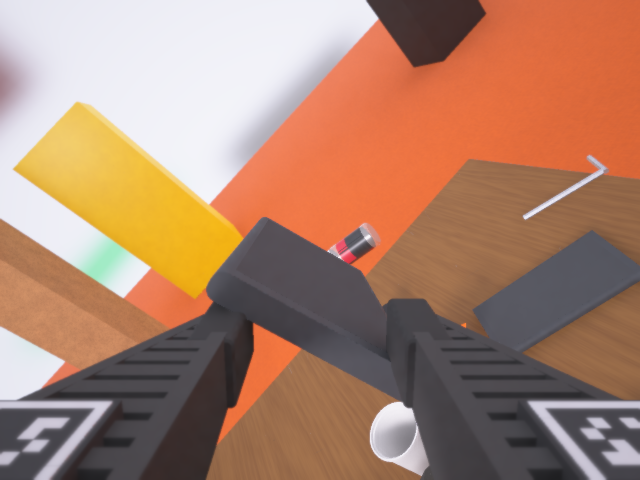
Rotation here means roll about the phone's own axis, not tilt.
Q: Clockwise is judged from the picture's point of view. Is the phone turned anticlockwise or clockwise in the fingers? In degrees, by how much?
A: Clockwise, 30.4°

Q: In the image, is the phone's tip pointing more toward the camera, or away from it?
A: Away

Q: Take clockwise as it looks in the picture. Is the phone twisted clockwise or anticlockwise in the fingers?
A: Clockwise
